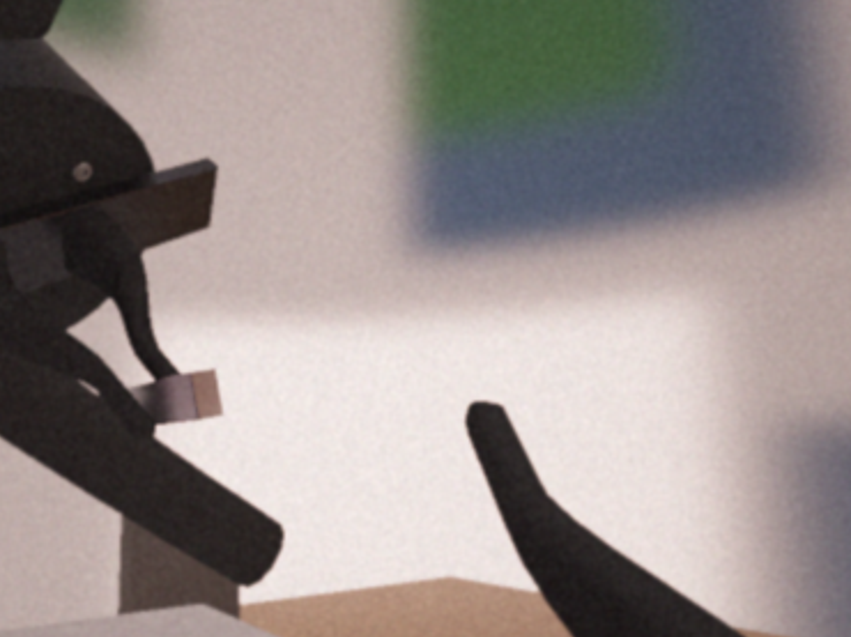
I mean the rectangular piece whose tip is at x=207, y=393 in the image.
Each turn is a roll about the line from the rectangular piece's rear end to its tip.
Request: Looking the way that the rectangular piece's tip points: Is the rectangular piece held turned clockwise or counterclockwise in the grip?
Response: counterclockwise

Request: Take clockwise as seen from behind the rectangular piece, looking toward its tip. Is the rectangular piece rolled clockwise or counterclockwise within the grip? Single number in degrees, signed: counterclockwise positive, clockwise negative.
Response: 17

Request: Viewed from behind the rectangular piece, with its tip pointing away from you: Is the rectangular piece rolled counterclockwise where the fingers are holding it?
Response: yes

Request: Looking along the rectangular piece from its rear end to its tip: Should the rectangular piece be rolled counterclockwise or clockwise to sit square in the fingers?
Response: clockwise
